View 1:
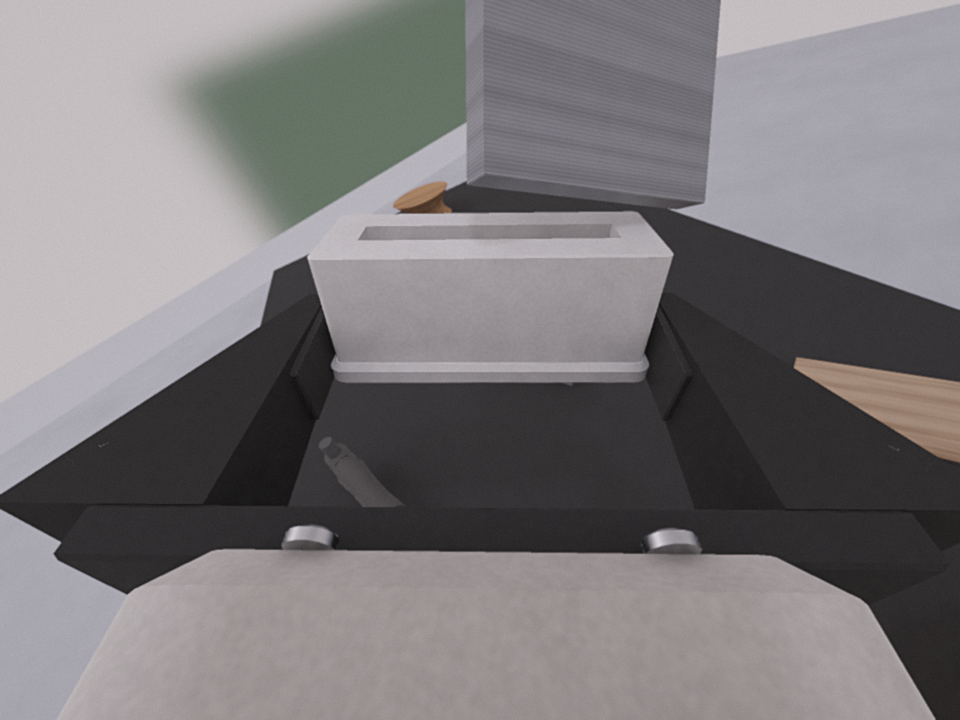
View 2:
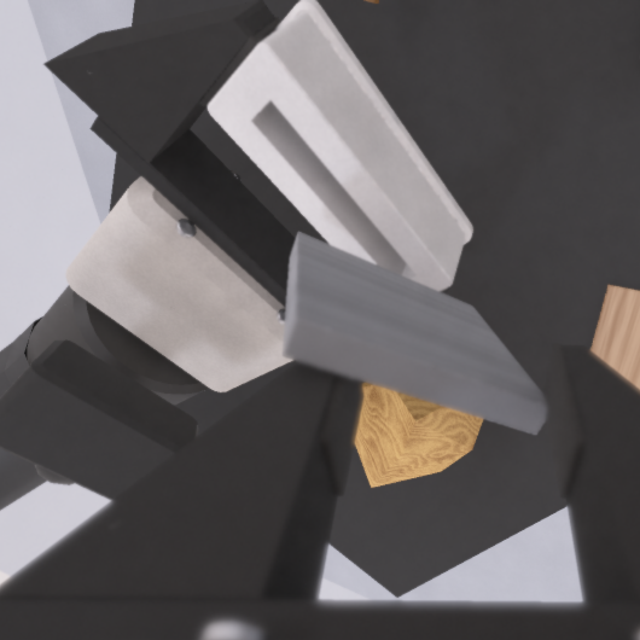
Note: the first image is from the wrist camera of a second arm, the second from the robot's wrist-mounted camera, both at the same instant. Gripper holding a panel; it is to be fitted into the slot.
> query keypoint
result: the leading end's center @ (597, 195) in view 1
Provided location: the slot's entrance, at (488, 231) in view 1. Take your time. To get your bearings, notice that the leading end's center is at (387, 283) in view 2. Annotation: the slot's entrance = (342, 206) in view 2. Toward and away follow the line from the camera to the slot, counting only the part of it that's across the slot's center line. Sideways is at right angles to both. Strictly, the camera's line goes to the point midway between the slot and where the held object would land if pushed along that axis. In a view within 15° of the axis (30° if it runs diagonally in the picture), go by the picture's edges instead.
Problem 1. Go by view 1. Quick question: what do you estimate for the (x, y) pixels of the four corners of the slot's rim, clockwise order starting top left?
(366, 226), (612, 223), (621, 238), (357, 240)
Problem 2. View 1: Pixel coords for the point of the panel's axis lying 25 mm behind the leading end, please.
(603, 25)
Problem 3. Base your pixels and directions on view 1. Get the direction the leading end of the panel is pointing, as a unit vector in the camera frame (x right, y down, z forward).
[0.00, 0.99, 0.15]
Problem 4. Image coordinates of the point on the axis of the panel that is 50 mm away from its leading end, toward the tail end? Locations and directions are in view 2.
(432, 382)
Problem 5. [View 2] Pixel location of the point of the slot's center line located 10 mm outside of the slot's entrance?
(327, 229)
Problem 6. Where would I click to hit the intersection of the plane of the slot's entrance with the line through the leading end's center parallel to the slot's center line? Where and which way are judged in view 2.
(394, 268)
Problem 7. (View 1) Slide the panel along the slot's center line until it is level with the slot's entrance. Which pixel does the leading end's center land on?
(591, 231)
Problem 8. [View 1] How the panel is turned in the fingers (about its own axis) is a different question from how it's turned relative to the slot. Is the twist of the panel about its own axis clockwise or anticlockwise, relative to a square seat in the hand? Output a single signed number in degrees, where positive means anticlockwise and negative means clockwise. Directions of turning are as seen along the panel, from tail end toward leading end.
-26
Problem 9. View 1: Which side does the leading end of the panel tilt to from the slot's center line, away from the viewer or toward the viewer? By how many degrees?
Toward, 29 degrees
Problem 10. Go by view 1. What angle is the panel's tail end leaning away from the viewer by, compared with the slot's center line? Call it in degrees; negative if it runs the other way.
+29
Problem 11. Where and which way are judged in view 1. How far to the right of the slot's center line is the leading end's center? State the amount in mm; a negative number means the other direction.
+18
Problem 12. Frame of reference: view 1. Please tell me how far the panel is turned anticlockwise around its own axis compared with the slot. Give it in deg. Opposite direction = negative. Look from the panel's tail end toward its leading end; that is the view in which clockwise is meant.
+26
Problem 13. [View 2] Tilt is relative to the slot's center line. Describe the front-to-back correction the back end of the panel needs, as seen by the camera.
Leaning away from the camera
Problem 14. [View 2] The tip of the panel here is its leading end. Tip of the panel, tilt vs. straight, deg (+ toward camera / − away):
-27°
